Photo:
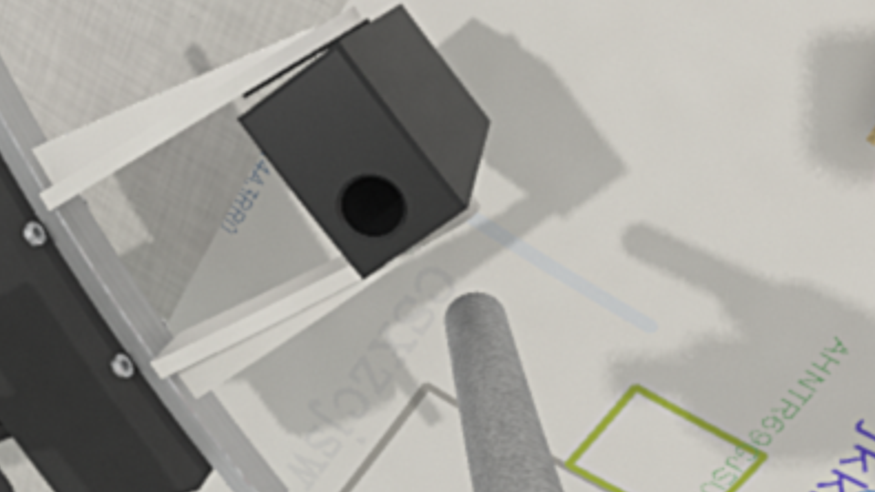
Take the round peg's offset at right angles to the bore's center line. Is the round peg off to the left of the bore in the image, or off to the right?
It's off to the right.
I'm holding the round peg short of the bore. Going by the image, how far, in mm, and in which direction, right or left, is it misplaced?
22 mm, right
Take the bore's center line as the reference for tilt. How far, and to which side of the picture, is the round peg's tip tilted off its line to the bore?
9.2° to the left
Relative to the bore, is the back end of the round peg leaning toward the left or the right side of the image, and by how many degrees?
Toward the right side, 9.2 degrees
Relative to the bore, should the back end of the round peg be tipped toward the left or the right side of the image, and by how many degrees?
Toward the left side, 9.2 degrees
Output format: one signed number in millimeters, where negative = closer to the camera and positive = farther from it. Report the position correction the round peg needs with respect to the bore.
-12
